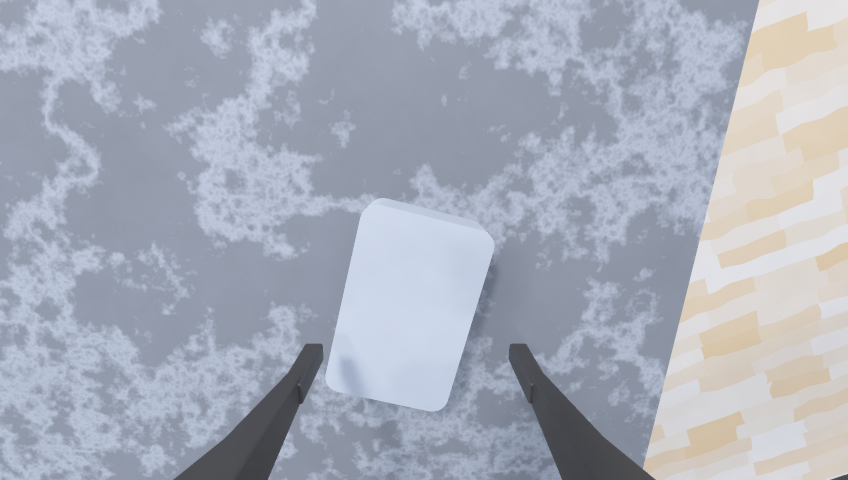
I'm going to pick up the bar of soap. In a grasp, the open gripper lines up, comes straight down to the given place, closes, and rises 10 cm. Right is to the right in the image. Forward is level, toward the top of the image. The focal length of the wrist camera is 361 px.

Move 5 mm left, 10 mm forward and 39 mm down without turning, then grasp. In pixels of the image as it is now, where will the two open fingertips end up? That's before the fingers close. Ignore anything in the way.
[332, 290] and [479, 291]

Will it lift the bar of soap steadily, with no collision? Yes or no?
Yes

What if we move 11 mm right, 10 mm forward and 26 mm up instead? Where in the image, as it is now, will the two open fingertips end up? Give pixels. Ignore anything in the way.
[337, 366] and [568, 366]

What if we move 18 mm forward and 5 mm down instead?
[323, 300] and [508, 301]
